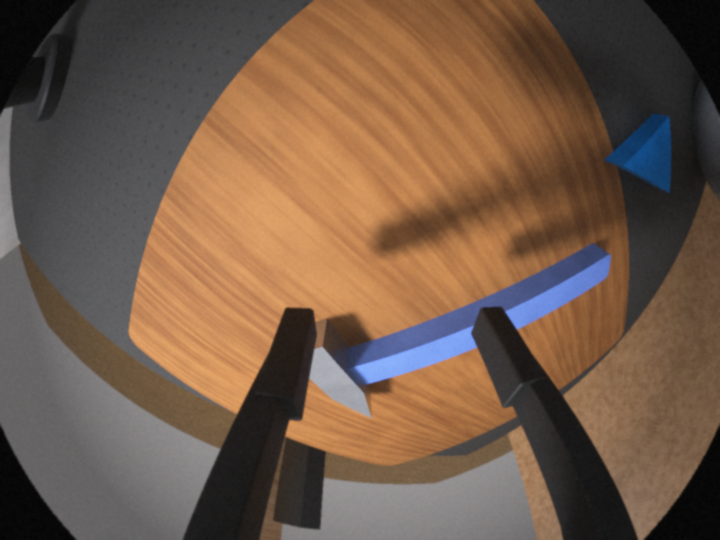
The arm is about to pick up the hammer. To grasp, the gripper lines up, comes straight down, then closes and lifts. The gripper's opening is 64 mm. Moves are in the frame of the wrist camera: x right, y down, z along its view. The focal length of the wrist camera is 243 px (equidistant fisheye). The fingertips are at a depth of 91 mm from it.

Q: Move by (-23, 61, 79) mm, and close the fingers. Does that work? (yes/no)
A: yes

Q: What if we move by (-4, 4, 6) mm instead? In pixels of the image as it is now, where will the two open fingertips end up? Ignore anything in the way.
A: (308, 330) and (460, 329)

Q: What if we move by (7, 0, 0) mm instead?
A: (334, 323) and (489, 320)

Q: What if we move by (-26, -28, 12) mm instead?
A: (263, 252) and (408, 253)

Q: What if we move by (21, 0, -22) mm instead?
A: (375, 339) and (547, 327)

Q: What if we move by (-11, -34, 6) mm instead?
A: (292, 235) and (447, 238)

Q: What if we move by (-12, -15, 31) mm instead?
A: (303, 279) and (428, 281)
